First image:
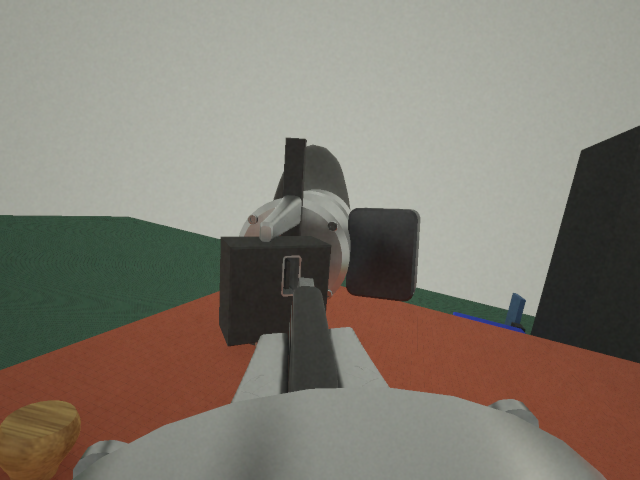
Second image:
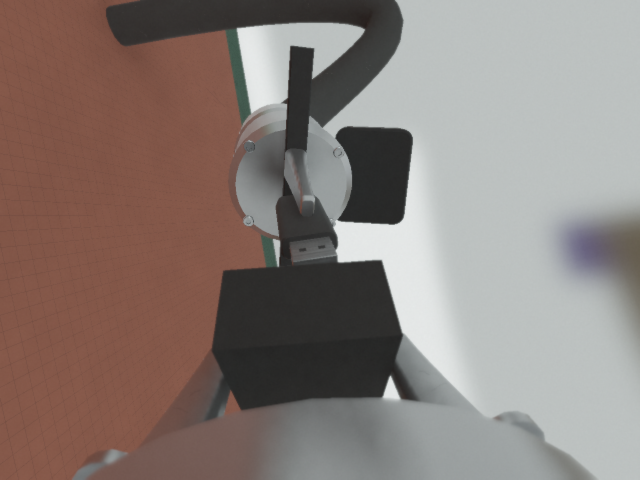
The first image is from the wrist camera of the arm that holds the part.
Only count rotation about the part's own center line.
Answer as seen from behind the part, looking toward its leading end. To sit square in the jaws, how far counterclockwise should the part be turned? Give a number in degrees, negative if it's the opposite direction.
10

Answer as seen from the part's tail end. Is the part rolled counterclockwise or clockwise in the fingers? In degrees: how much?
clockwise, 10°

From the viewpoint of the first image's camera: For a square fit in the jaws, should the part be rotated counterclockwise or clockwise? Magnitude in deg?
counterclockwise, 10°

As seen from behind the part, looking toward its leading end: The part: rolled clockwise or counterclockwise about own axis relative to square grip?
clockwise
